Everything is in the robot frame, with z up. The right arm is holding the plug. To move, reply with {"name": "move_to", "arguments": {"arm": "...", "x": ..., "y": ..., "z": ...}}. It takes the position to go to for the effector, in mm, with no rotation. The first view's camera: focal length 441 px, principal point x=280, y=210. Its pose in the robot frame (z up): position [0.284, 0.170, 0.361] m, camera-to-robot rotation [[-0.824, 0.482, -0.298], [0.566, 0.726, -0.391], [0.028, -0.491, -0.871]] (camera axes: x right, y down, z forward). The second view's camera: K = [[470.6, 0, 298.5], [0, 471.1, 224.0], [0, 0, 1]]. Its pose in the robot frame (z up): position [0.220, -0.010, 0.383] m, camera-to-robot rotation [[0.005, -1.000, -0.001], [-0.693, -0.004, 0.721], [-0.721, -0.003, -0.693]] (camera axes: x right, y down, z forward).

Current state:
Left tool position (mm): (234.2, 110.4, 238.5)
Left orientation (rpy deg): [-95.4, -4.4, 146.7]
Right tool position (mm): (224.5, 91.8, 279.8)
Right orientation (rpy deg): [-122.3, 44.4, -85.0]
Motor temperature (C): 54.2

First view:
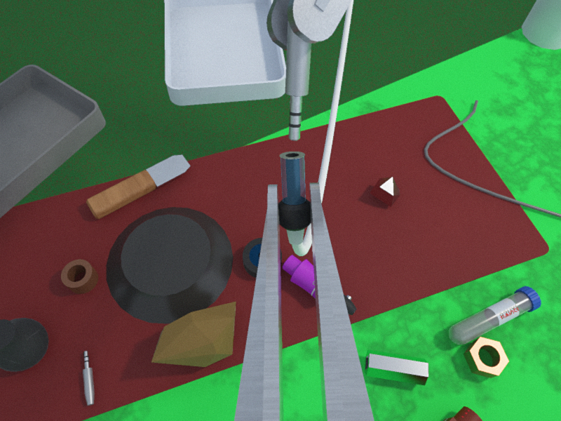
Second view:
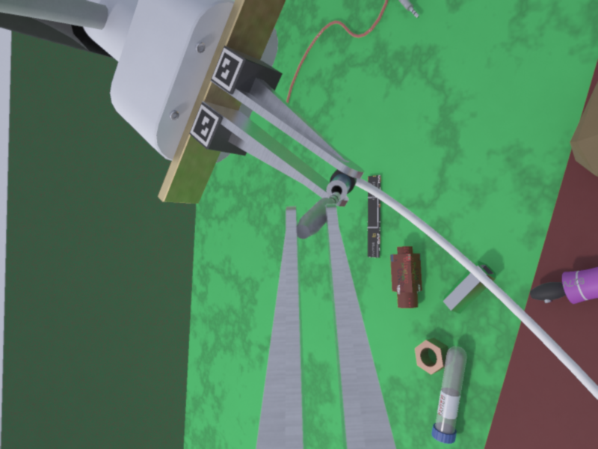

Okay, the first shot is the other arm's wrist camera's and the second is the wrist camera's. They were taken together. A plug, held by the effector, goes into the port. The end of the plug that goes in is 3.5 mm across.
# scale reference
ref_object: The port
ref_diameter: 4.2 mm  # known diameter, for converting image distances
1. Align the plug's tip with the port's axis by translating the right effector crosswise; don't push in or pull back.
{"name": "move_to", "arguments": {"arm": "right", "x": 225.7, "y": 92.1, "z": 280.4}}
